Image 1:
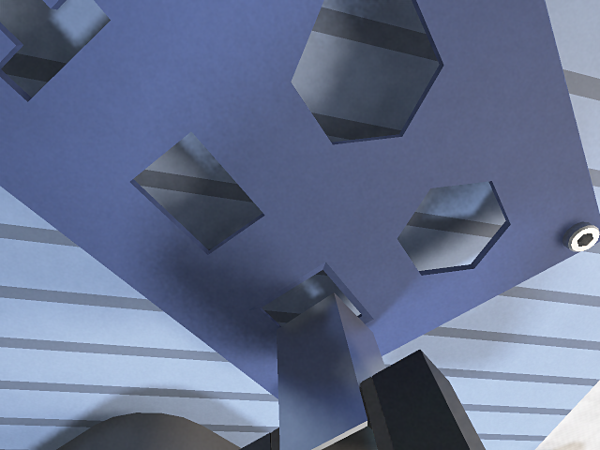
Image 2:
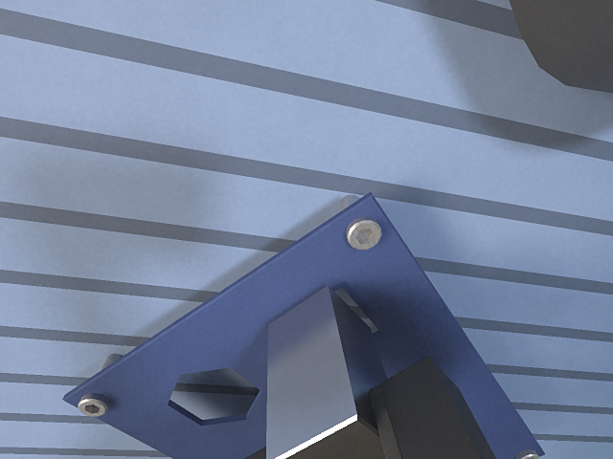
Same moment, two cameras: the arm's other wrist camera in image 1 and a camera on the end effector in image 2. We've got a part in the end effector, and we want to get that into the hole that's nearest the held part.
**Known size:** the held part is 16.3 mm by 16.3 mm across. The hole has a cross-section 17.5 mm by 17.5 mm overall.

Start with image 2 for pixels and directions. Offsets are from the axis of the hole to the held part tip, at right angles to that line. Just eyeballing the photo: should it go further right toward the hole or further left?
It should go further right.

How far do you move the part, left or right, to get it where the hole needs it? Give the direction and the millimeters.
2 mm right
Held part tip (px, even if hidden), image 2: (320, 325)
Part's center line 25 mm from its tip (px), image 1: (346, 437)
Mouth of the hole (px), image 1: (312, 315)
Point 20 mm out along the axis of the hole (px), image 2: (347, 411)

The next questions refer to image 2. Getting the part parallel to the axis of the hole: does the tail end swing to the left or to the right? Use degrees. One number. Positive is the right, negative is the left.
0
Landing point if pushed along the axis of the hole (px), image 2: (319, 320)
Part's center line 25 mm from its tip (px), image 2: (338, 435)
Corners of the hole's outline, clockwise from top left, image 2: (278, 328), (342, 289), (381, 334), (321, 367)
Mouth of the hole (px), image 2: (331, 331)

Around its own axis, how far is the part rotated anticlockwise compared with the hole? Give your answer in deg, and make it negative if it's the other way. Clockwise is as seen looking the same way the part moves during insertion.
3

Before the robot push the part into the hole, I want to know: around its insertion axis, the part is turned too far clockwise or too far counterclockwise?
Too far counterclockwise

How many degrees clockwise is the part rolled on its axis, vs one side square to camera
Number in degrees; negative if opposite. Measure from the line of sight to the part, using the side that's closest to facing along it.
-30
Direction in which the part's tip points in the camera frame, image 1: [-0.09, -0.49, 0.87]
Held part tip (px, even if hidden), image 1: (325, 329)
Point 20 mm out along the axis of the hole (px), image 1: (325, 392)
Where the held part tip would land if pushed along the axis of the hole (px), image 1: (324, 325)
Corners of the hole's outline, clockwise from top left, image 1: (259, 311), (323, 271), (363, 318), (303, 352)

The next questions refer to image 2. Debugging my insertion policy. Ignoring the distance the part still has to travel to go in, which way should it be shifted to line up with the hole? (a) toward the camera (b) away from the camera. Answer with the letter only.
b

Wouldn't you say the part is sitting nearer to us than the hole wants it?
Yes
